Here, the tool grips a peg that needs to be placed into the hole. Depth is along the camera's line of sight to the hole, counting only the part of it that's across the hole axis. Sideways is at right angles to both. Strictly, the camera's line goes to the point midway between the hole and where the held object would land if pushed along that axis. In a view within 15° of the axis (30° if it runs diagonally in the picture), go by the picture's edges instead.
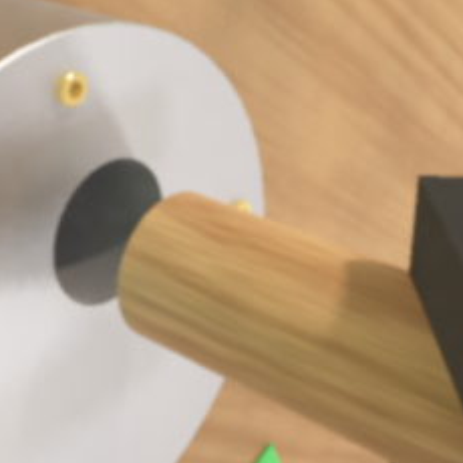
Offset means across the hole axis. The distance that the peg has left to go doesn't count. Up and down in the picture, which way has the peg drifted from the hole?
Down
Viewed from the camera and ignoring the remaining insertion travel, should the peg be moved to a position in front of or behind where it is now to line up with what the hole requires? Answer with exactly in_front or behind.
behind
